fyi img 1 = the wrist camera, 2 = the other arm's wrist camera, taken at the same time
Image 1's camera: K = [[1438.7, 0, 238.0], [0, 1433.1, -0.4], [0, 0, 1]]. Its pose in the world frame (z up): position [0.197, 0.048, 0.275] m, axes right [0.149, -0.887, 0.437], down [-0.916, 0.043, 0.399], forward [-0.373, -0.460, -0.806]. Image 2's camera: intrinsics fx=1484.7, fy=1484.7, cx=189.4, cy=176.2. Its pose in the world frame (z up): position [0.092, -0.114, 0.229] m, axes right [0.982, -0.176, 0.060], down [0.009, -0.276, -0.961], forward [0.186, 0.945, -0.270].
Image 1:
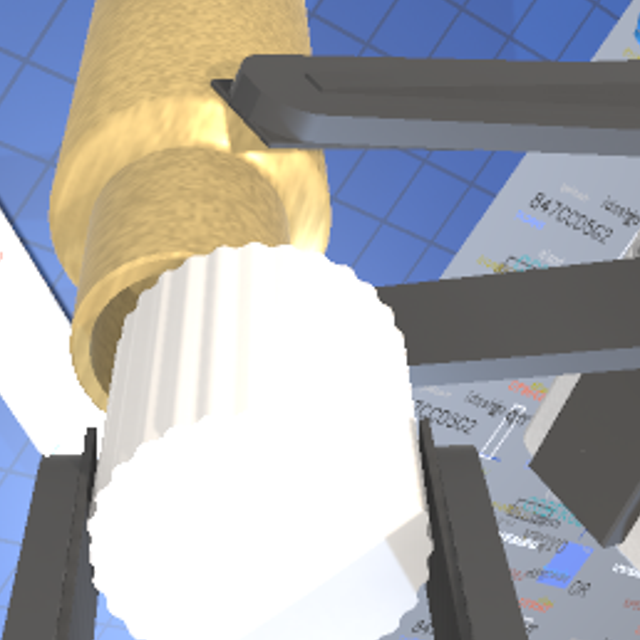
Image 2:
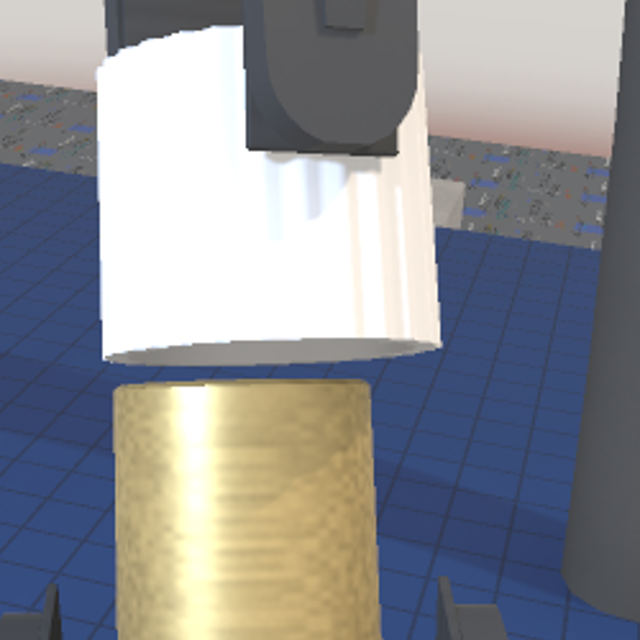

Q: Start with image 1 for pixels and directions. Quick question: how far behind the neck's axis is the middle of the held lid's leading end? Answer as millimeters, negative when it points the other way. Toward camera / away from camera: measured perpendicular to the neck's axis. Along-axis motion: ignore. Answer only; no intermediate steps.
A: 0.1
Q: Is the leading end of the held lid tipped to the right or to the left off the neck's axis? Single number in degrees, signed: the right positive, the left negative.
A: 1
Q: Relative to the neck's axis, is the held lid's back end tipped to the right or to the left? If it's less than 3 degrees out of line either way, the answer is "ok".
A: ok
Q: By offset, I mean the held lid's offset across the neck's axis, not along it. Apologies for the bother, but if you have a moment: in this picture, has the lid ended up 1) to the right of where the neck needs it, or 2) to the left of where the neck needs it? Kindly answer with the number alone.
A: 1
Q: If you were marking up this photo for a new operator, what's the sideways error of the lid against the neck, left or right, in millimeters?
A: Right, 7.0 mm
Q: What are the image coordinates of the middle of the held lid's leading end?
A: (260,367)
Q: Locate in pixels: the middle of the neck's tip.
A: (183,351)
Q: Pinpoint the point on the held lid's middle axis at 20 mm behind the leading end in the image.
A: (259,527)
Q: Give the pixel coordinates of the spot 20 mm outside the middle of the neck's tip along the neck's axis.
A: (175,507)
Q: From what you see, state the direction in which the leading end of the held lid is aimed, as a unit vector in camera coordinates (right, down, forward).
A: [0.02, -0.38, 0.93]
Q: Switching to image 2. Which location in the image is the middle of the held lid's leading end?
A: (271,353)
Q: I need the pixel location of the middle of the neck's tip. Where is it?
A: (241,383)
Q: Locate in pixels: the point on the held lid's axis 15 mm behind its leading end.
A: (262,162)
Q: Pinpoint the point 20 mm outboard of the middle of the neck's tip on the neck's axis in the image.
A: (234,141)
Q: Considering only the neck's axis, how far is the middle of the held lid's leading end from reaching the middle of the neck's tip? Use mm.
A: 2.0 mm
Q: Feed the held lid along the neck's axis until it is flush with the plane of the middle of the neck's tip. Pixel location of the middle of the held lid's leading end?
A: (271,380)
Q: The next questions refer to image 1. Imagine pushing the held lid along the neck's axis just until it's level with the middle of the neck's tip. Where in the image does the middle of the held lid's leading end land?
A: (260,353)
